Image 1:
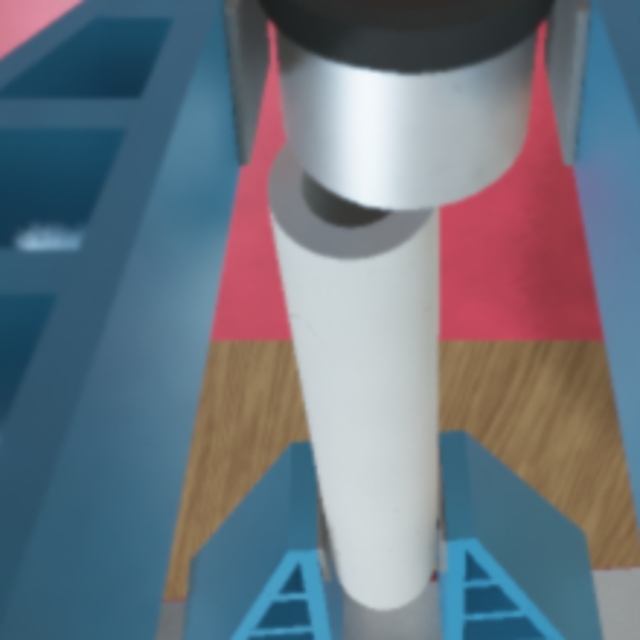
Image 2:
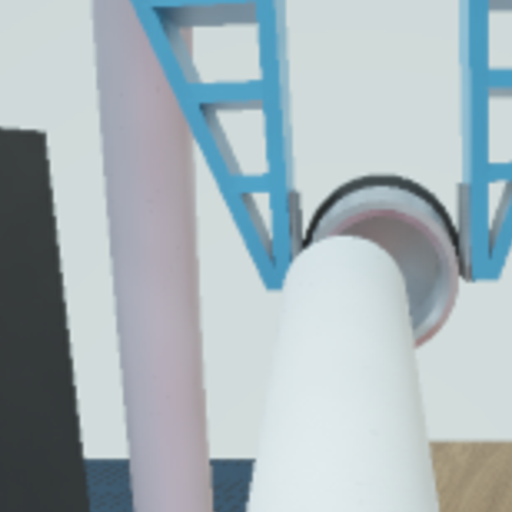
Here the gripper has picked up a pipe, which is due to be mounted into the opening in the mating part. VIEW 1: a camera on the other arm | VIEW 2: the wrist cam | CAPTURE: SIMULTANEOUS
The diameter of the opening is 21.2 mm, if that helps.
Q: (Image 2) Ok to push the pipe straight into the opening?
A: No. Tilt the pipe's rear end 5° up in the image, pivoting on its tip. Move the pipe 6 mm right. Then slide it straight in.
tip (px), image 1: (353, 180)
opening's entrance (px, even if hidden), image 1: (405, 107)
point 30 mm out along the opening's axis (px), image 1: (404, 274)
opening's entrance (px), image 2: (381, 280)
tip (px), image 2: (344, 297)
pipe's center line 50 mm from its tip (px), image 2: (343, 420)
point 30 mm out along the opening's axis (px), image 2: (381, 321)
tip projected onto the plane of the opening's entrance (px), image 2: (346, 282)
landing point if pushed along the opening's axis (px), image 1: (351, 106)
